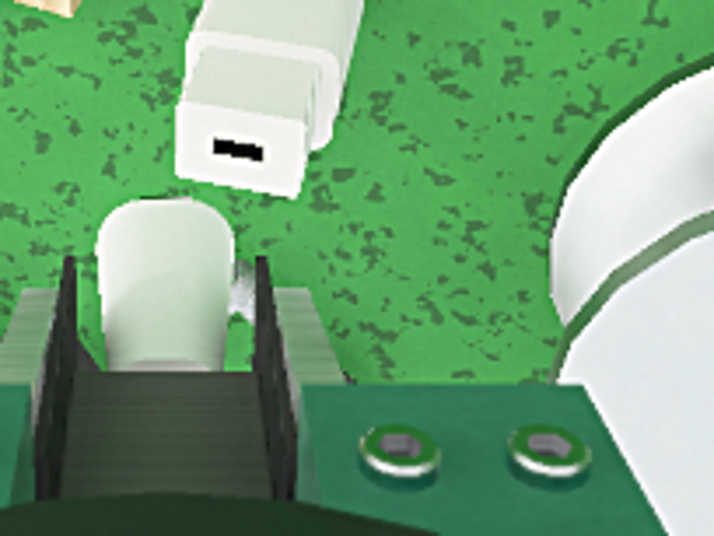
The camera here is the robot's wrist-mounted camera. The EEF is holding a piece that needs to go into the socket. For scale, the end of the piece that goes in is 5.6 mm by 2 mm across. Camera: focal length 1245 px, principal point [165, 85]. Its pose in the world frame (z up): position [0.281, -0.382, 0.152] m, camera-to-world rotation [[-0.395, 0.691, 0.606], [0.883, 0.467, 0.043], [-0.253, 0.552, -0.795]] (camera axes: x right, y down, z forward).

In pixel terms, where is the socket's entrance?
[238, 149]

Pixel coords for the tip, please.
[165, 203]

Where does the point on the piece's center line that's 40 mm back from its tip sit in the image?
[165, 415]

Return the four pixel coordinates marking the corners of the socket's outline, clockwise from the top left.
[213, 137], [265, 146], [263, 162], [212, 153]

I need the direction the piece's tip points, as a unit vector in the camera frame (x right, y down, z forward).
[0.00, -0.33, 0.94]

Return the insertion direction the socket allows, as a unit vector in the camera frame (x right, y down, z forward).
[0.25, -0.55, 0.79]

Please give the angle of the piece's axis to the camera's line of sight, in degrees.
25 degrees

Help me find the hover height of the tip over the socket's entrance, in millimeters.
8.8 mm

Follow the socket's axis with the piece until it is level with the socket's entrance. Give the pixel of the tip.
[185, 155]

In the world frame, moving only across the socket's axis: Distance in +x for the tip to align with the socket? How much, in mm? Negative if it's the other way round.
-4.4

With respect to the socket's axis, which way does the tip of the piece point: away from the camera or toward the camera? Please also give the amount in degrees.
away, 19 degrees

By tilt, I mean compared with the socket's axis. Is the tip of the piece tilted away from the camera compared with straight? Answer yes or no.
yes

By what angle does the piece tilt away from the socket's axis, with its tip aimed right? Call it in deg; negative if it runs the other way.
-10

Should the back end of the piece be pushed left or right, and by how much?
Left, 10°

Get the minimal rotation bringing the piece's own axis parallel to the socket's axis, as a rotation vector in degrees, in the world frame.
[7, 20, 0]

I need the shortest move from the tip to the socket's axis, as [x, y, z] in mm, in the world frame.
[-4.4, 4.9, 0.0]

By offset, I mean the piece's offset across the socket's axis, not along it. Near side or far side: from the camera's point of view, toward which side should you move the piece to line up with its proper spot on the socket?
Near side

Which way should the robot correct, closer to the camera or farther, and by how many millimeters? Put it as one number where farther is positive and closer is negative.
-3.5 mm

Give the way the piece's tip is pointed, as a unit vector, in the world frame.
[0.34, -0.11, -0.93]

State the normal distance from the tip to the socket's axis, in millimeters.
6.5 mm
